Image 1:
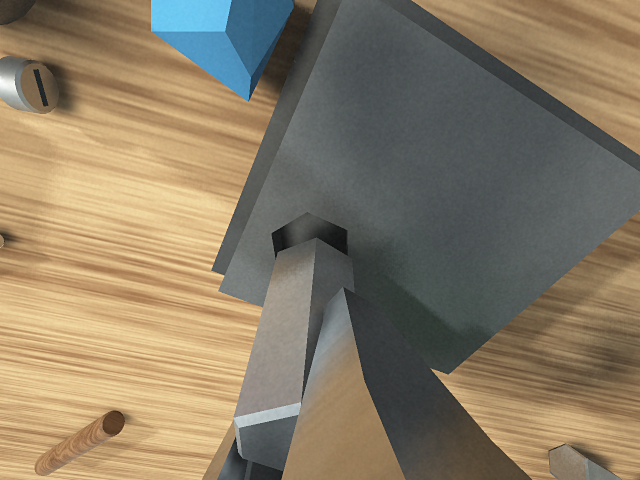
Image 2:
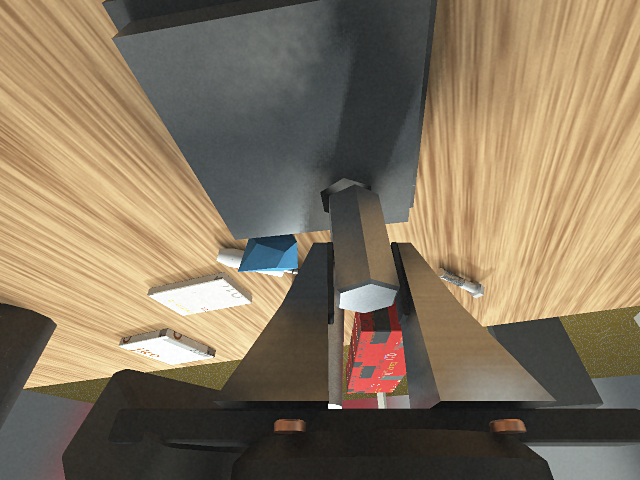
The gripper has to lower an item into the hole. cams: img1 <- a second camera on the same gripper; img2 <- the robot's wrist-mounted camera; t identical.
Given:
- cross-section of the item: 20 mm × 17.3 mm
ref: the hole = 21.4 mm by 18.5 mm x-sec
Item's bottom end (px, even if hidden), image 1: (313, 269)
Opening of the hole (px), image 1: (310, 250)
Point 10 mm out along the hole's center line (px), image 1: (308, 275)
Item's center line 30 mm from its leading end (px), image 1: (302, 388)
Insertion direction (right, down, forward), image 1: [0.01, -0.51, 0.86]
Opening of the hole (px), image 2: (346, 199)
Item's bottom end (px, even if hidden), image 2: (352, 203)
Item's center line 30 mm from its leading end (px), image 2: (363, 274)
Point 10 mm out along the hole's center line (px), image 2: (348, 219)
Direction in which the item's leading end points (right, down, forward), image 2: [-0.05, -0.78, 0.63]
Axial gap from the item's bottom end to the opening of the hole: 4.3 mm
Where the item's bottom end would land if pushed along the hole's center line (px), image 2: (351, 195)
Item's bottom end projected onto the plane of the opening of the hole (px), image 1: (314, 259)
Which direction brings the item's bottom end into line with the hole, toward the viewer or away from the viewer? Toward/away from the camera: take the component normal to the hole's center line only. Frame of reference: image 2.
Away
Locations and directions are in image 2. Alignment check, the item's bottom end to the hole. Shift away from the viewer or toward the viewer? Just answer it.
Away
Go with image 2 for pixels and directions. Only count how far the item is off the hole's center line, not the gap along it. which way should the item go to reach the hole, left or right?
left
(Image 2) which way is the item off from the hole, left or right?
right
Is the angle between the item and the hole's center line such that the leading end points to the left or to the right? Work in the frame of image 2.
Left
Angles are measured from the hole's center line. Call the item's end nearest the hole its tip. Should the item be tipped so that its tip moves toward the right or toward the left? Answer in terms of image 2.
Its tip should move toward the right.
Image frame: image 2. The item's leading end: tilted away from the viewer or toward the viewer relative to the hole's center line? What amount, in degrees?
0.0°
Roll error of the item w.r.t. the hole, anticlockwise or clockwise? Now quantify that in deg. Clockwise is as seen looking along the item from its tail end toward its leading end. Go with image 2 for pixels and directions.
Clockwise, 8.3°
